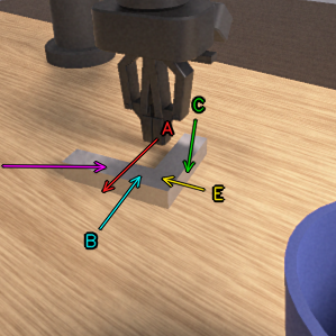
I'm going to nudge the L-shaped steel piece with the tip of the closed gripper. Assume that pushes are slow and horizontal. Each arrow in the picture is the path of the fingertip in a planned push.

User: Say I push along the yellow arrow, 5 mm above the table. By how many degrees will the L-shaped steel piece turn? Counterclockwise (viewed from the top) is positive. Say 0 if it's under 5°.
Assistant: 0
